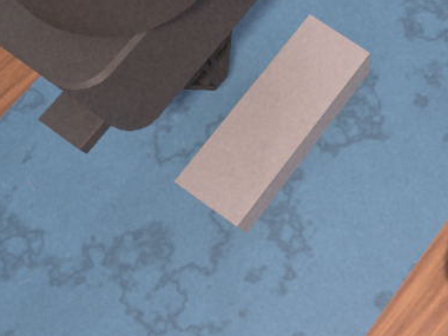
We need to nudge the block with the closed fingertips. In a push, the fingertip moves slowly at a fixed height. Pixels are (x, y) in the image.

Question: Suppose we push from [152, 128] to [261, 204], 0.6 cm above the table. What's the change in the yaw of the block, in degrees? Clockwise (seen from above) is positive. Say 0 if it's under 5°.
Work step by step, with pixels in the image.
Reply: In the image, it goes mostly right.
The center of mass is at [278, 123].
The push's line passes below the center of mass.
Pushing right, below the center of mass, turns it counterclockwise.
Answer: -39
